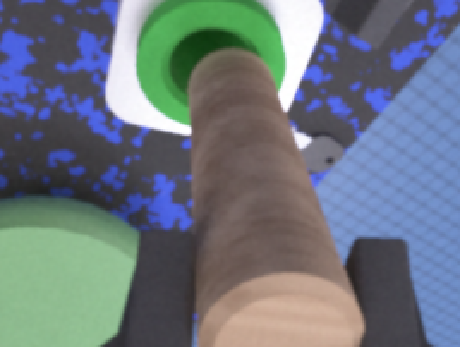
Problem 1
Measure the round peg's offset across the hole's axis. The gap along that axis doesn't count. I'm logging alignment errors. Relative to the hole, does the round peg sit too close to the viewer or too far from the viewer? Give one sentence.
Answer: It sits too far from the viewer.
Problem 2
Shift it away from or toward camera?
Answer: Toward
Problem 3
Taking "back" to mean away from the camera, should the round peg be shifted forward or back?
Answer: forward
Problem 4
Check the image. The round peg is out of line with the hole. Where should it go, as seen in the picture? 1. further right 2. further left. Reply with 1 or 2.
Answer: 2
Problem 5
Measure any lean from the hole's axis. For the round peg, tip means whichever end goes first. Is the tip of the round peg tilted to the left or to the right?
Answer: The tip is tilted to the left.
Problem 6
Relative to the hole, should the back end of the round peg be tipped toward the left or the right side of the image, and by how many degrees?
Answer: Toward the left side, 2 degrees
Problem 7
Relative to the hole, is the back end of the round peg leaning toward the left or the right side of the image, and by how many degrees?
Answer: Toward the right side, 2 degrees
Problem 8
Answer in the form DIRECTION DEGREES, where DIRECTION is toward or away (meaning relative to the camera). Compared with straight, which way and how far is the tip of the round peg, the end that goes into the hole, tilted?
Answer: away 14
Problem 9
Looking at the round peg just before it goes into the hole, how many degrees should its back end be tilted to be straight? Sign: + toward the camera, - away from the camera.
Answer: -14°
